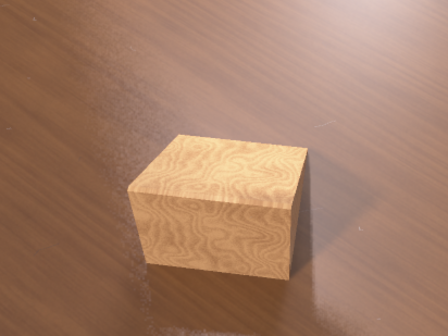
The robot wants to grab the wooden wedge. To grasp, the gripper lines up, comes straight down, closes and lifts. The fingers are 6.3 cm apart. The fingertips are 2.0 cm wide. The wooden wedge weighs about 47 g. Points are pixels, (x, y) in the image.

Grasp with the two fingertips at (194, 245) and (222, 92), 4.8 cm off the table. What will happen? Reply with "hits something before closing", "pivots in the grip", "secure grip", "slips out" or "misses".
misses
